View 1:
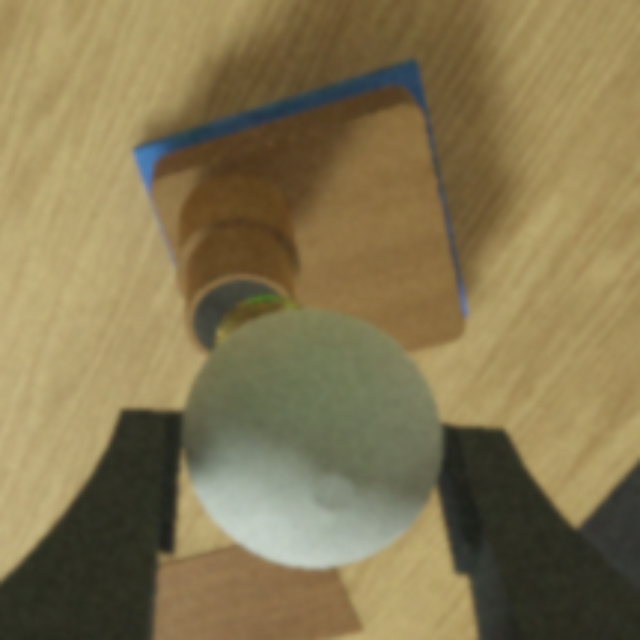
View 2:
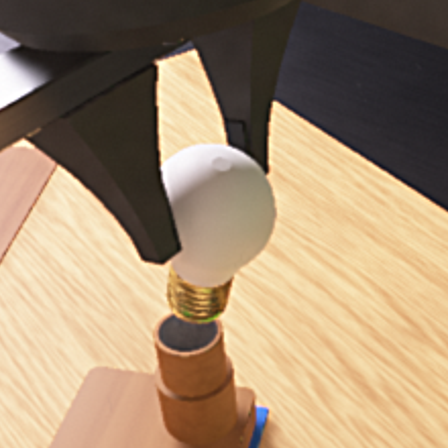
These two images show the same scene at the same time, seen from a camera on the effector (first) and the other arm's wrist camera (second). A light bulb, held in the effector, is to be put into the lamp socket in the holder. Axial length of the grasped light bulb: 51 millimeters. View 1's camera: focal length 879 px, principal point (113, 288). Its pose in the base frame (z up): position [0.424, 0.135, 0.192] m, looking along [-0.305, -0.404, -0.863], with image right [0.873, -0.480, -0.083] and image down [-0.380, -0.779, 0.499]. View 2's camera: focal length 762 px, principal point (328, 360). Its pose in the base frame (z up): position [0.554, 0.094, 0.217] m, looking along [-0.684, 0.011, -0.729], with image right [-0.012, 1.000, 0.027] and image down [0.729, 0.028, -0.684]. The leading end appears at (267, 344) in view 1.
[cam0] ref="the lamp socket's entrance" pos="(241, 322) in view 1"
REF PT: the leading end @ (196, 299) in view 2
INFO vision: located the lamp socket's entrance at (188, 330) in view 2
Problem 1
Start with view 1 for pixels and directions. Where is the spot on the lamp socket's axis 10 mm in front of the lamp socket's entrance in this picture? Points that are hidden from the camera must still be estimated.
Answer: (244, 353)

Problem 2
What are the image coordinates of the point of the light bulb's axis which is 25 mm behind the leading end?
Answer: (293, 401)

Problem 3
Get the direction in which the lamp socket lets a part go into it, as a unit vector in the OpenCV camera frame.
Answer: [0.08, -0.50, 0.86]

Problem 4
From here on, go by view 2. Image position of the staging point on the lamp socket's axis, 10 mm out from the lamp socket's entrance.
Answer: (184, 306)

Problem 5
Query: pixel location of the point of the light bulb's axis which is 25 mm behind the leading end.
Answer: (207, 240)

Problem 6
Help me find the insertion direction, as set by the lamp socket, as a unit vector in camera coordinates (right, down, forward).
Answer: [-0.03, 0.68, 0.73]

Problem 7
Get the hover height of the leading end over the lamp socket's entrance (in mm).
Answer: 18.1

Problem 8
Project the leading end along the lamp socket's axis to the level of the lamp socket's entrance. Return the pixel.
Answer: (203, 345)

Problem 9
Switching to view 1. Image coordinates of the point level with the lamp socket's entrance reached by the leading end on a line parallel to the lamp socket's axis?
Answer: (260, 287)

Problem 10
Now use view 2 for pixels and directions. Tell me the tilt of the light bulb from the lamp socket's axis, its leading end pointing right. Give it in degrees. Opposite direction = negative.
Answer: -10

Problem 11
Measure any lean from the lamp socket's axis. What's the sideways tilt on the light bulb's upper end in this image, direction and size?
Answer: Right, 10°

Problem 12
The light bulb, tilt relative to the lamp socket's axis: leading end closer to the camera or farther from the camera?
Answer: Farther

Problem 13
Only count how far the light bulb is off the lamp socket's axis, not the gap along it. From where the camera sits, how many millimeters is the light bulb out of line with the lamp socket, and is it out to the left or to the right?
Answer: 3.7 mm, to the right

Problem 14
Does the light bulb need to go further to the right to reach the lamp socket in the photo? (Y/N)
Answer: N

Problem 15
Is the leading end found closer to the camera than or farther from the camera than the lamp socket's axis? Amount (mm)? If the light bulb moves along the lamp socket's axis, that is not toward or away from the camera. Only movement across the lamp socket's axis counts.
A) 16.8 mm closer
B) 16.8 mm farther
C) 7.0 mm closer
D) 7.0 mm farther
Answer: C

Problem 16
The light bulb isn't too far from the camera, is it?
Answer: No, it isn't.
